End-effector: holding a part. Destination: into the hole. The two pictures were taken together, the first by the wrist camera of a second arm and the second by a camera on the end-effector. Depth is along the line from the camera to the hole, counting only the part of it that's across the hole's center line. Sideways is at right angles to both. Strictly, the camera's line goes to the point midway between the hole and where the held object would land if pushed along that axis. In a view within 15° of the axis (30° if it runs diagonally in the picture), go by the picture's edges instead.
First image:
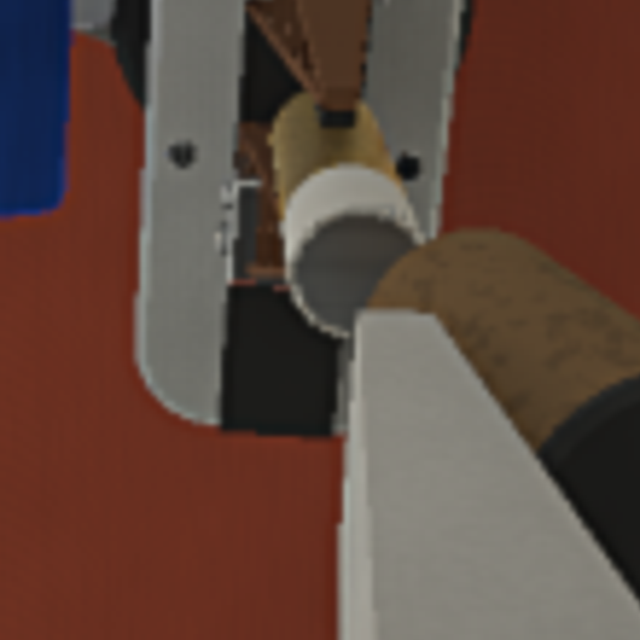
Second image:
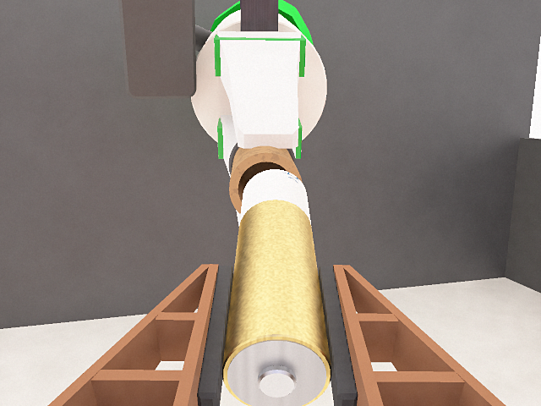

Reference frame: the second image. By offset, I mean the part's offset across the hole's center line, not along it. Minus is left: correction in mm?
-1 mm

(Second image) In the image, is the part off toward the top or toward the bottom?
Top

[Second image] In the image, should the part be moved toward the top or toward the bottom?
Bottom

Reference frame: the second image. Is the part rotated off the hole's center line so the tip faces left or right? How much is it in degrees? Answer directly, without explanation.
3° right

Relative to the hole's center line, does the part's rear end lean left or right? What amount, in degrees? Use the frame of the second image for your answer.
3° left

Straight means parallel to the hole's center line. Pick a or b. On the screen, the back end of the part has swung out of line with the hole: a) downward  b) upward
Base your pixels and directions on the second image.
a

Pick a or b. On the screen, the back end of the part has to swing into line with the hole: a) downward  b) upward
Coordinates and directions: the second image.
b
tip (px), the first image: (360, 274)
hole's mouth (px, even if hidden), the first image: (466, 335)
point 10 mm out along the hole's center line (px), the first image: (425, 296)
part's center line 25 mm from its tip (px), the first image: (340, 196)
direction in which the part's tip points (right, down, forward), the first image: [-0.08, 0.27, -0.96]
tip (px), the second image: (274, 197)
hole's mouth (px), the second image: (266, 189)
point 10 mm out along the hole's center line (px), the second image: (267, 199)
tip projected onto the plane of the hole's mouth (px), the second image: (270, 178)
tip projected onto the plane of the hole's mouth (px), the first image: (433, 349)

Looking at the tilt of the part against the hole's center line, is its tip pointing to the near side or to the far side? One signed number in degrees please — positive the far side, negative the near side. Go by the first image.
-8

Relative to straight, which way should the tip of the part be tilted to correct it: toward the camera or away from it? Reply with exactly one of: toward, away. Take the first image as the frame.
away
